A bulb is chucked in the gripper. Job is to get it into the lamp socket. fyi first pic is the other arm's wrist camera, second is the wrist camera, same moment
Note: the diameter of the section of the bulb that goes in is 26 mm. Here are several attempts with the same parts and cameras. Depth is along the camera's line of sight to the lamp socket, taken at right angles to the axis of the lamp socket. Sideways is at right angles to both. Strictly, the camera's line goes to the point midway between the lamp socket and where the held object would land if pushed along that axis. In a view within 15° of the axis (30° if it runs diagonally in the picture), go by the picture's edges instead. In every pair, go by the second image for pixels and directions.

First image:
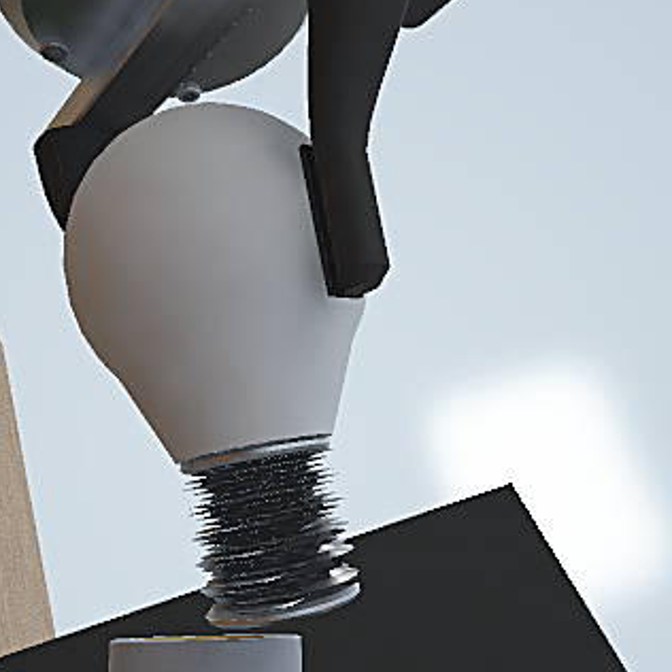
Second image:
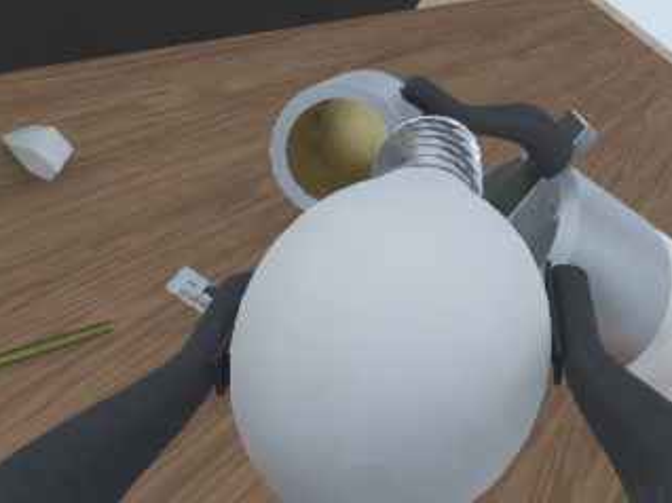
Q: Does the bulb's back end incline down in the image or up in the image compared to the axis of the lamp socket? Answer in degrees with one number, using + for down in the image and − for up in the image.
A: 15.2
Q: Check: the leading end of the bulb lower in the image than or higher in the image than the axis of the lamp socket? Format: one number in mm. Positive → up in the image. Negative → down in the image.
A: -1
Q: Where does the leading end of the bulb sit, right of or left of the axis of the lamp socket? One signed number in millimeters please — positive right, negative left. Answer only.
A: 24
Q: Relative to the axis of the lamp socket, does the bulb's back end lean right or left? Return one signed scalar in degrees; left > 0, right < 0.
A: -2.4
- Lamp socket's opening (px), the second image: [338, 151]
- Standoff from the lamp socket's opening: 5 mm

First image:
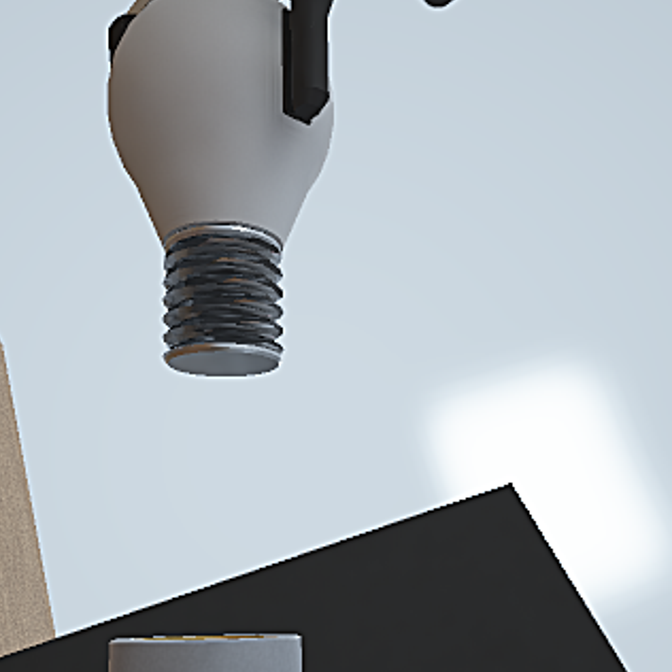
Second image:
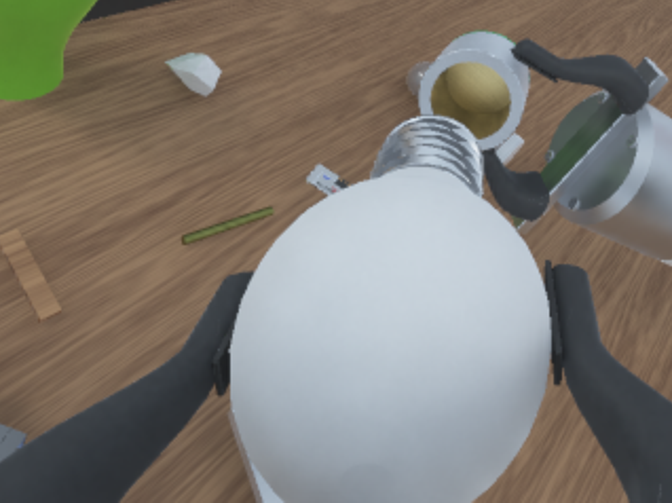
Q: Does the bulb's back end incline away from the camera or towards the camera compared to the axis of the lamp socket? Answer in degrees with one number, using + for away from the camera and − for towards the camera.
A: 1.6
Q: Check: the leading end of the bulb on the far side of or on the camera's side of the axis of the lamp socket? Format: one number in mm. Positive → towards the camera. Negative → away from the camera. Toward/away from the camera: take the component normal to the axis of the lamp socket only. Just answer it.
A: 3
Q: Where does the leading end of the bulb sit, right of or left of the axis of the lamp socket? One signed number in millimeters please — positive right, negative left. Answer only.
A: -2
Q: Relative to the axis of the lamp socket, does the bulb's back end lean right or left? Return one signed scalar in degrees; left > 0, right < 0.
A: -8.9
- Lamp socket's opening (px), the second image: [470, 101]
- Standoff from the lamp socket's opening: 56 mm

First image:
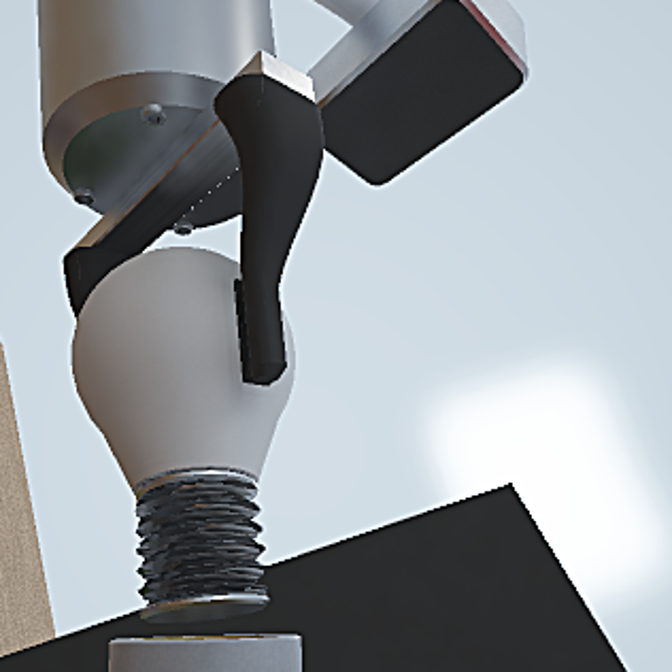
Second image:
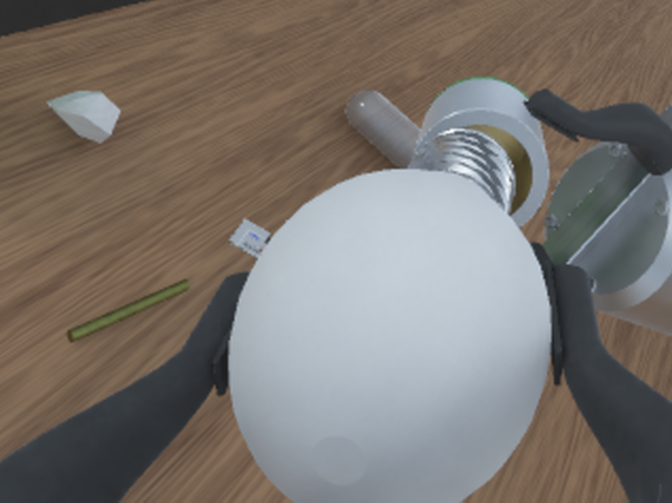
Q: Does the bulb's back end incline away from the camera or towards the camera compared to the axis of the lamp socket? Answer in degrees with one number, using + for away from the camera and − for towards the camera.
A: 1.5
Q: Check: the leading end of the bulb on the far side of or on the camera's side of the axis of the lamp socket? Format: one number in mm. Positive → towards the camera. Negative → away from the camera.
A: 2
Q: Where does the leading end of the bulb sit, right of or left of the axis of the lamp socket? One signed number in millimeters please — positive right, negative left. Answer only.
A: -4
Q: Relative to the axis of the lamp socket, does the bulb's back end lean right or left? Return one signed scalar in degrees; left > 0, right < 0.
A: 8.3
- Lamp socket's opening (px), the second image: [479, 175]
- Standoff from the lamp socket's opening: 4 mm

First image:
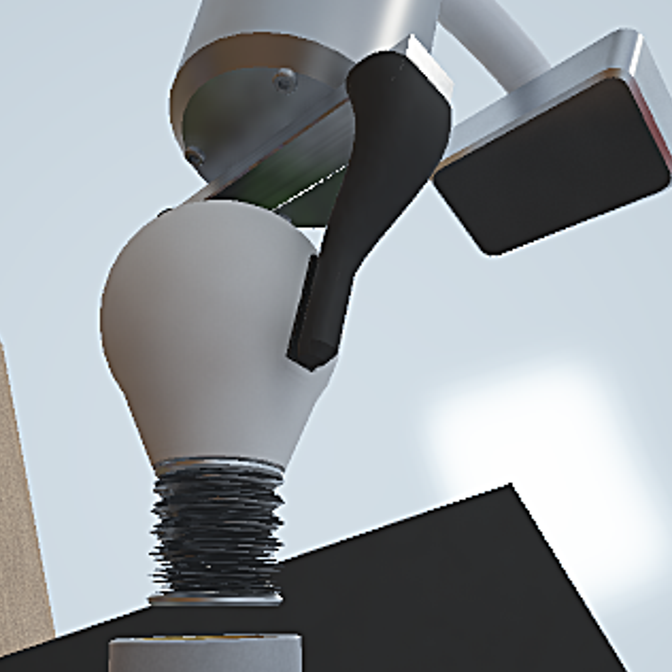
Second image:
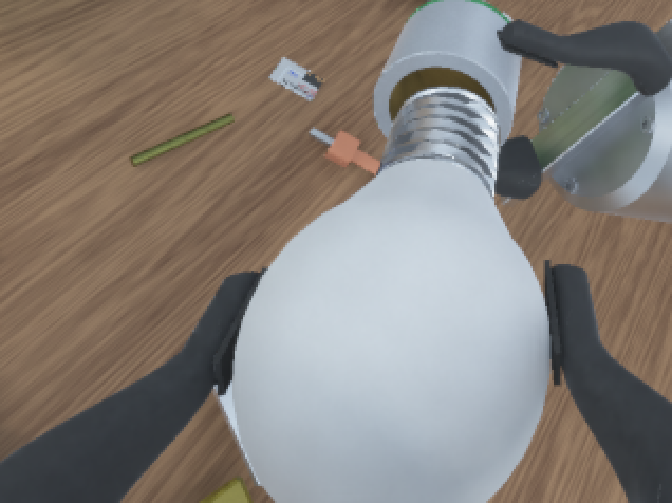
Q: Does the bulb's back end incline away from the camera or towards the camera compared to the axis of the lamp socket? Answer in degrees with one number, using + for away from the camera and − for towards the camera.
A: -0.6
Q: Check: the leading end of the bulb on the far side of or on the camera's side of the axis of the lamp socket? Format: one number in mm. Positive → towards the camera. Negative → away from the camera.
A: 1
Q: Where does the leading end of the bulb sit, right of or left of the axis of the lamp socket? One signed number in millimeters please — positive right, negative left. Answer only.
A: 3
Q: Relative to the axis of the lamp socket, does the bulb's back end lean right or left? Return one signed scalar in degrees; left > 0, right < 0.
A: -1.8
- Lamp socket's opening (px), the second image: [442, 112]
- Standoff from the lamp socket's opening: 6 mm

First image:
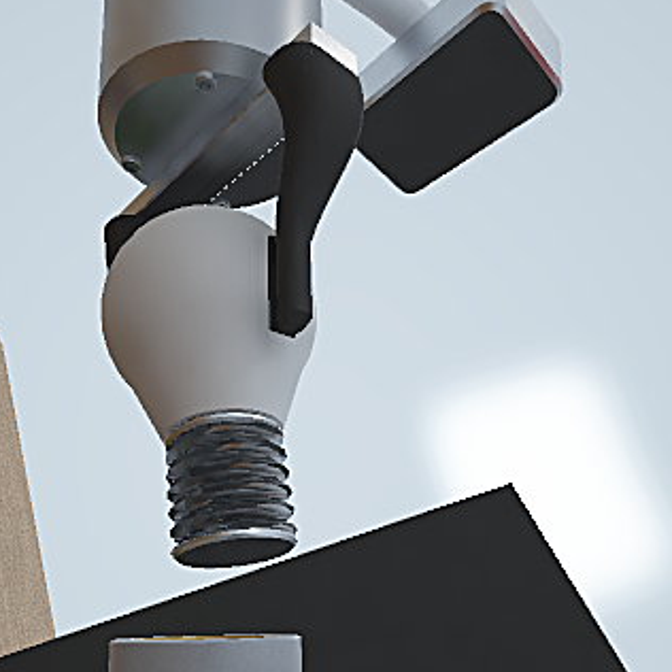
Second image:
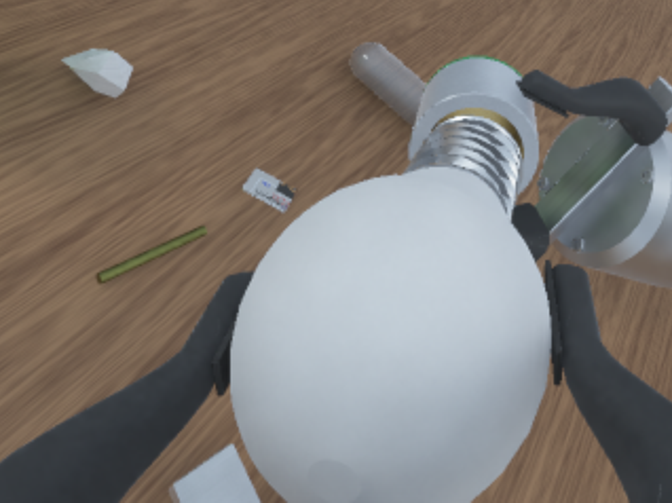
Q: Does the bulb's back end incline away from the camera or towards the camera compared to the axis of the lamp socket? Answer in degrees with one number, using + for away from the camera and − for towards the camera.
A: 1.1
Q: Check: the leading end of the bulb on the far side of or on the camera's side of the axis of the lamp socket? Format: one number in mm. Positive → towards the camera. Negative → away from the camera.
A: 6
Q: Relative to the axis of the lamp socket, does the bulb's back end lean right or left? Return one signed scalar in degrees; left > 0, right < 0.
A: 10.0
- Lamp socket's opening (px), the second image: [474, 153]
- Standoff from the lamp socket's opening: 16 mm
